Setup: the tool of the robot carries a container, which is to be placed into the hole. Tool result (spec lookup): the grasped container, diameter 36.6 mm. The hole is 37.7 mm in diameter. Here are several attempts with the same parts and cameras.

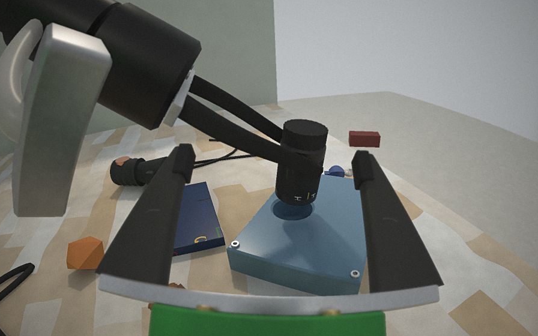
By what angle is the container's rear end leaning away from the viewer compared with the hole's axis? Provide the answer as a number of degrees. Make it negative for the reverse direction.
-3
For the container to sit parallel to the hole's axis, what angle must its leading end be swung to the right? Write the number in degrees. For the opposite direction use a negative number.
8
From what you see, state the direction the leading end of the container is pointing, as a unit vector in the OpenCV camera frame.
[-0.10, 0.89, 0.45]

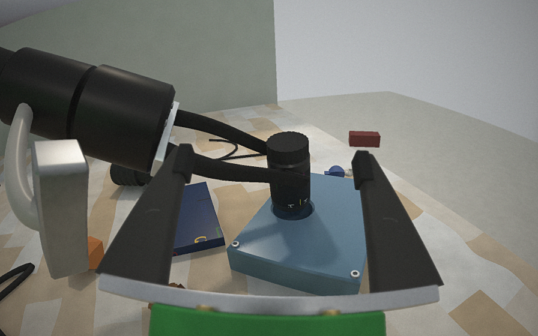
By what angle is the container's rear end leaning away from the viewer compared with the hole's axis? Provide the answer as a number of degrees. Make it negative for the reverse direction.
-8
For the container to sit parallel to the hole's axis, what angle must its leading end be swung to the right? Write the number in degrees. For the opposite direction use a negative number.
-2
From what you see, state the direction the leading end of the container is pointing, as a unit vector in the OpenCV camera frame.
[0.07, 0.85, 0.52]

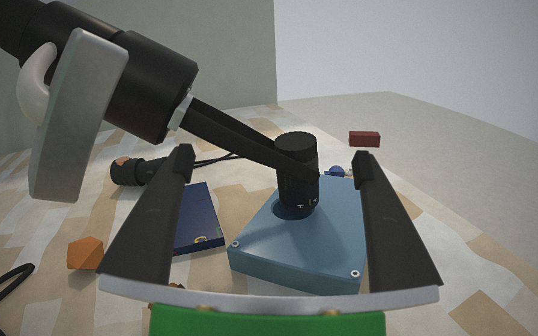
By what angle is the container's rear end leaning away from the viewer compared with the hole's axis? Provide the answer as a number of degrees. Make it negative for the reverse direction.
-7
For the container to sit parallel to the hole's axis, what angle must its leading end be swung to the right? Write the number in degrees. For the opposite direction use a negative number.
-3
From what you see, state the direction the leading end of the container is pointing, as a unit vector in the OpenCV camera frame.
[0.09, 0.86, 0.50]
